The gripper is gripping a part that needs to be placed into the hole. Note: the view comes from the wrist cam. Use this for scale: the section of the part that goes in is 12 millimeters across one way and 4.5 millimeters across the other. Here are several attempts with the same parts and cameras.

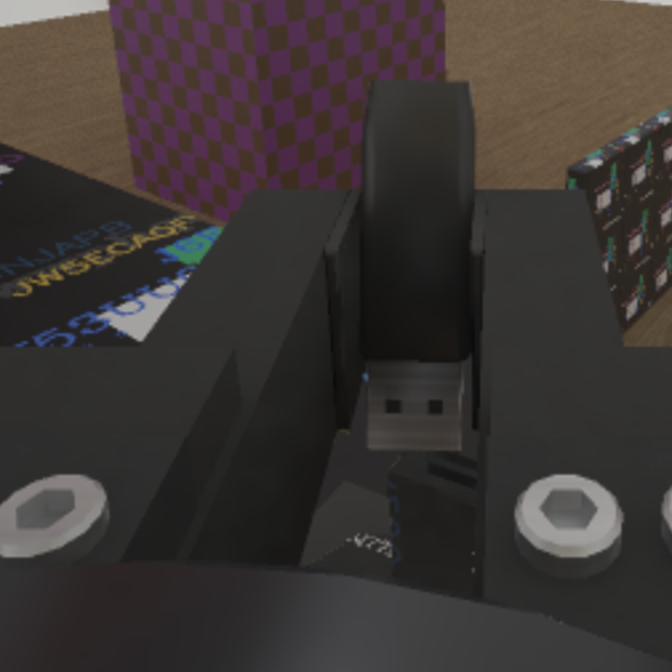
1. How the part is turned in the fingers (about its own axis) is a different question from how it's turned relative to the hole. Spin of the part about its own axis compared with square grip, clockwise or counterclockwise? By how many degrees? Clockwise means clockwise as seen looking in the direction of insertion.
Counterclockwise, 0.2°
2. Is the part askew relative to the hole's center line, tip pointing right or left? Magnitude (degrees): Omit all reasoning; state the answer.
Left, 2.6°
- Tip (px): (415, 443)
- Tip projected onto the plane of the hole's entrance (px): (417, 513)
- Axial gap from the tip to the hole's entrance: 11.2 mm

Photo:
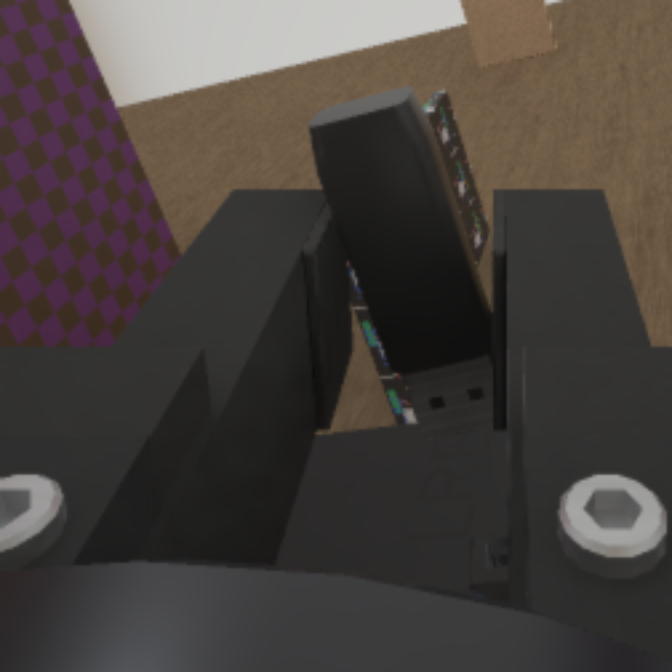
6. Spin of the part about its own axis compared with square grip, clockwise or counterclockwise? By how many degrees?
Clockwise, 0.4°
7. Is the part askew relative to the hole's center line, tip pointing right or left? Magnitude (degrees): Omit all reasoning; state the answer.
0.0°
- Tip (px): (469, 422)
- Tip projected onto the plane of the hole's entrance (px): (517, 562)
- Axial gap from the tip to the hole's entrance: 25.4 mm

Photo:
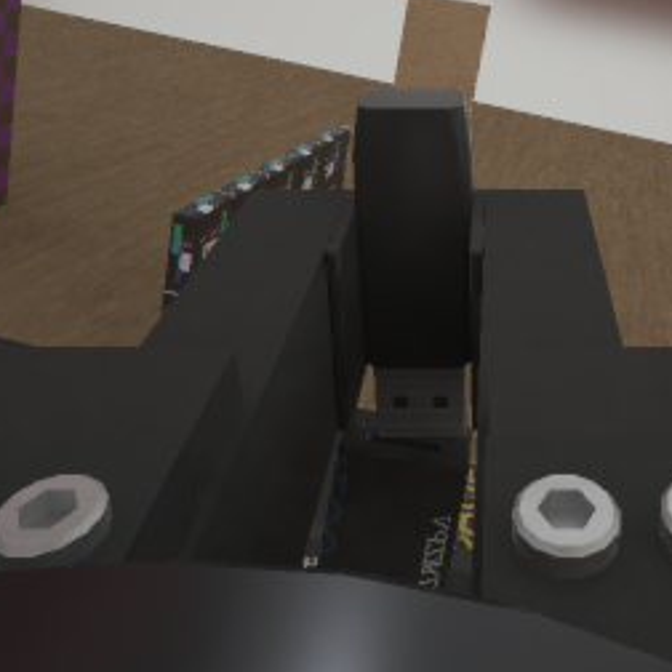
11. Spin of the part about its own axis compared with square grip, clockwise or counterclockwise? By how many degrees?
Counterclockwise, 0.3°
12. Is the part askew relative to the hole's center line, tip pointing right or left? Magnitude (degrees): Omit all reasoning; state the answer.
Right, 10.6°
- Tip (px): (423, 427)
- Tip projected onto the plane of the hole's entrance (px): (421, 436)
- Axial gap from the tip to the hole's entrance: 1.4 mm
